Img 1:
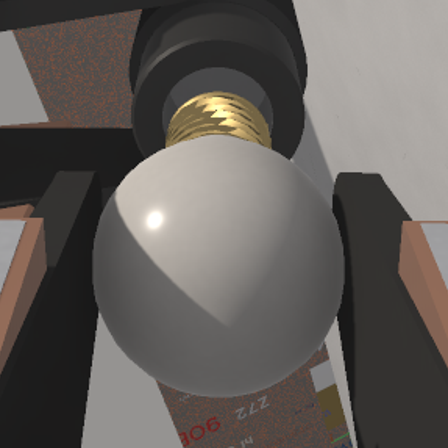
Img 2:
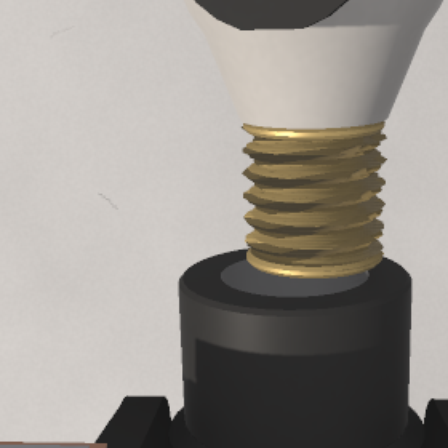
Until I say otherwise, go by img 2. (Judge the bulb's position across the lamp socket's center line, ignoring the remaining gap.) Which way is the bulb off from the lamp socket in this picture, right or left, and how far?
Right, 2 mm

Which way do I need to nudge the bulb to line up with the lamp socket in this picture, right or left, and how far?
Left, 2 mm
